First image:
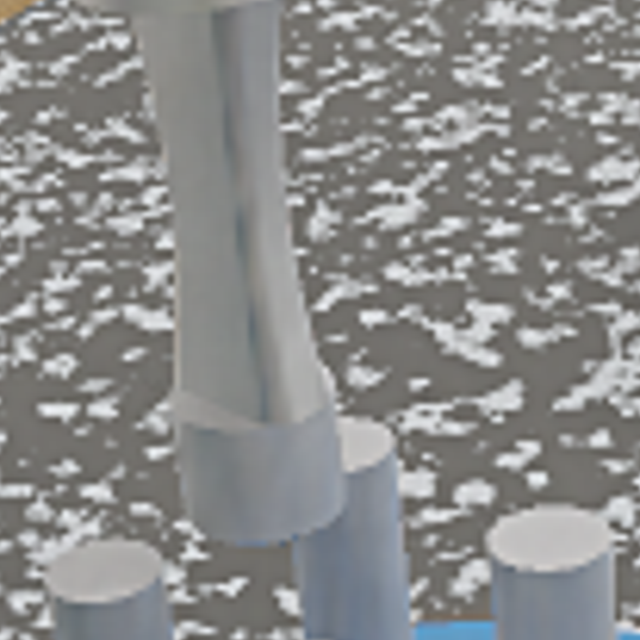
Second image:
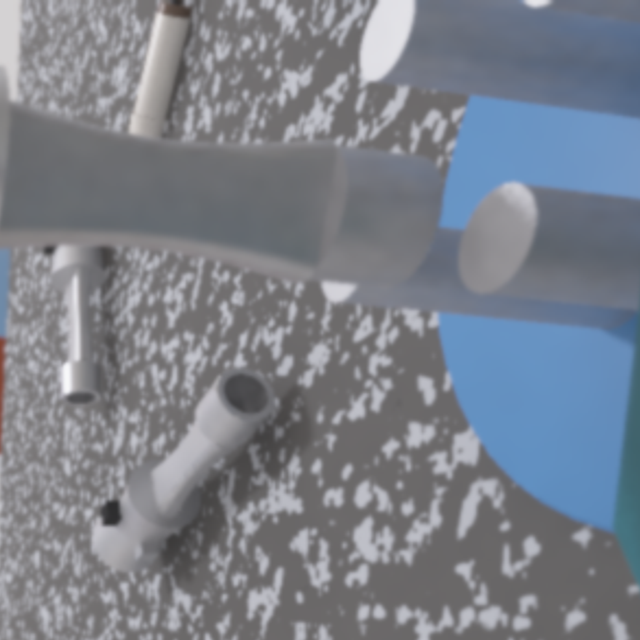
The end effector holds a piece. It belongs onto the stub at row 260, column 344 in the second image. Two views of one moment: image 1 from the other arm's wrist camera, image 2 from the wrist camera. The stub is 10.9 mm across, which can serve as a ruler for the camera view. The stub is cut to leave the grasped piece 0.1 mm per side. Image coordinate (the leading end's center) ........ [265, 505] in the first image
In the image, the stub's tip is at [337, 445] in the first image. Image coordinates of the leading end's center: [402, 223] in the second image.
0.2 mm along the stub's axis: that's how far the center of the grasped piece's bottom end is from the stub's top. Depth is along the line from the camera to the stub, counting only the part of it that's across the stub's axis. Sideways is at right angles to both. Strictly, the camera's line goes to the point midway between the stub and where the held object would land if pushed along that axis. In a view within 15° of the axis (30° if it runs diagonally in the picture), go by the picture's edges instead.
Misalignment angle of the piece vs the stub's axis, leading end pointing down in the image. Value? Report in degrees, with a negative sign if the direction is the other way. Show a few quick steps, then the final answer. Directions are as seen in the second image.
Leading end at [402, 223]
30 mm back along its center line: [165, 196]
If it were straight, that would be at [165, 196]
The difference has a component of 0.0 px up in the image
At about 9.42 px/mm, that's 0.0 / 9.42 = 0.0 mm
Its tail end leans asin(0.0 / 30) = 0° that way
Answer: 0

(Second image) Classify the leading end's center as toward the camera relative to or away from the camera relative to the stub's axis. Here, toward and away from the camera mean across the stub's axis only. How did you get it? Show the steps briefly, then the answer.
The second image: leading end at [402, 223], stub at [344, 260]
The first image: leading end at [265, 505], stub at [337, 445]
Let g be the gap along the axis, d the offset away from the second image's camera, and s the offset downward in the second image
s ≈ -5.0 mm
In the second image it looks -5.5 mm out along the axis: 0.87 g + 0.49 d + 0.01 s = -5.5
In the first image it looks -7.1 mm across the axis (right is positive): 0.85 d - 0.52 s = -7.1
Solving: g = 0.2 mm, d = -11.4 mm
Answer: Toward

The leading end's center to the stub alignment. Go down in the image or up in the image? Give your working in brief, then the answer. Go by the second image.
Leading end at [402, 223], stub at [344, 260]
Gap along the axis ≈ 0.2 mm
Pushed straight on, it lands at [403, 224]
Its miss has a component of 42.8 px up in the image
Scale that way ≈ 8.59 px/mm
Offset = 42.8 / 8.59 = 5.0 mm
Answer: Down

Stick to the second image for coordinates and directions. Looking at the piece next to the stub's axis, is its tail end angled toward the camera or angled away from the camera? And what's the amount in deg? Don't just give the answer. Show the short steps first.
If it were straight, the piece would be seen about 58° from end-on
It's seen about 58° from end-on
Its tail end leans 58 - 58 = 0°
Answer: 0°
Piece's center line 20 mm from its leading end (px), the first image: [240, 309]
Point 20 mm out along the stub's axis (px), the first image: [316, 253]
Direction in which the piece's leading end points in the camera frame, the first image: [0.14, 0.84, 0.52]
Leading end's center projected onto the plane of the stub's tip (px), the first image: [265, 506]
